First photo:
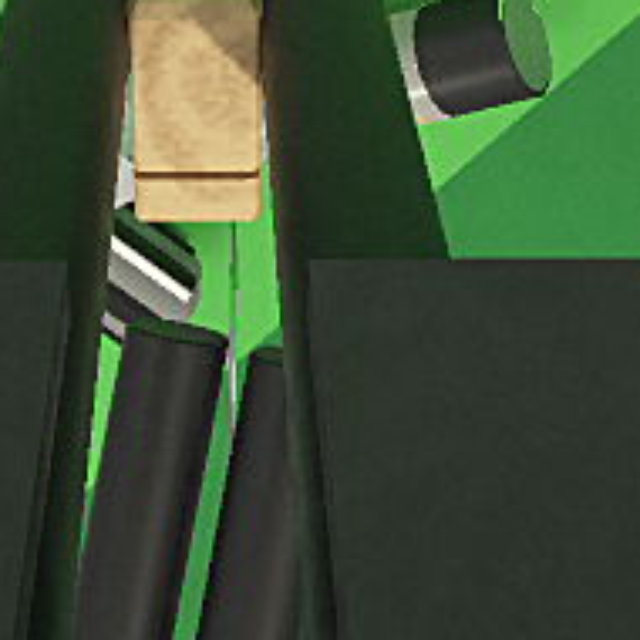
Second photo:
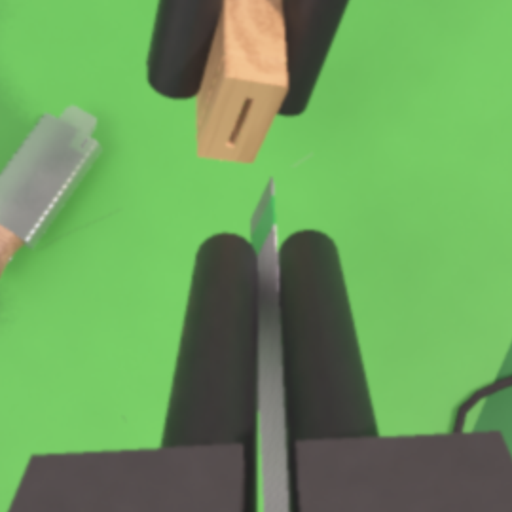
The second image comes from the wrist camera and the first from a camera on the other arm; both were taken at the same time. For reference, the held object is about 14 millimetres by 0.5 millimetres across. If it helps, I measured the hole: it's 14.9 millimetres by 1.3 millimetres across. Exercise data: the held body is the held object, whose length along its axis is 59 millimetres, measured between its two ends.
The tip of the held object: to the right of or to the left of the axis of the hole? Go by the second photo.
right
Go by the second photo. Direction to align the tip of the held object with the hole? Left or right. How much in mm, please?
3.4 mm left
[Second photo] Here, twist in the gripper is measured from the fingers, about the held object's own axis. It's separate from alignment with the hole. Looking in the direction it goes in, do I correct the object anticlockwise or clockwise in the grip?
anticlockwise
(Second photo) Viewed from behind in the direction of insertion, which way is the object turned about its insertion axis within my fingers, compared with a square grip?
Clockwise
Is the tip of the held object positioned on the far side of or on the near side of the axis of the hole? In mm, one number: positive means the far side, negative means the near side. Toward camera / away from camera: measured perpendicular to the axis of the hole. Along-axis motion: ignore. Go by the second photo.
1.7
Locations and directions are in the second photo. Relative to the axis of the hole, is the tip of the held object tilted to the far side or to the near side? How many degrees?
4° to the far side
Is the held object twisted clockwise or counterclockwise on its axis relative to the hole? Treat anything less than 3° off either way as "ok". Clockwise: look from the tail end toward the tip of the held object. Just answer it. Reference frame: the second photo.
ok
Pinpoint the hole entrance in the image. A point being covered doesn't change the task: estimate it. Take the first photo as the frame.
(197, 133)
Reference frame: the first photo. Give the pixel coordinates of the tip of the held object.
(234, 244)
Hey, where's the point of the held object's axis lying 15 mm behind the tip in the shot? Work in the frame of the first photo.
(232, 350)
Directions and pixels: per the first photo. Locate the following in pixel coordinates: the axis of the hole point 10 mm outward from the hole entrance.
(198, 208)
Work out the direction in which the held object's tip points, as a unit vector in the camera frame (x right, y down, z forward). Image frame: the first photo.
[0.00, -0.87, -0.49]
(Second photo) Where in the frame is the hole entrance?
(240, 123)
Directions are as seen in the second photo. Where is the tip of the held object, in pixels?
(261, 199)
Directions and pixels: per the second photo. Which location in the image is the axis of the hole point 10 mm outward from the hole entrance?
(241, 168)
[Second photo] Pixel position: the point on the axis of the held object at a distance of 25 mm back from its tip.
(267, 321)
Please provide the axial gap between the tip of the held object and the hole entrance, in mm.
15.8
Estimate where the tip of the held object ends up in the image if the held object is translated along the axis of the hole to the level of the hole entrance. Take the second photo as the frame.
(258, 128)
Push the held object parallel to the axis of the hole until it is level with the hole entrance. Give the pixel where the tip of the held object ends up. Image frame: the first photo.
(234, 128)
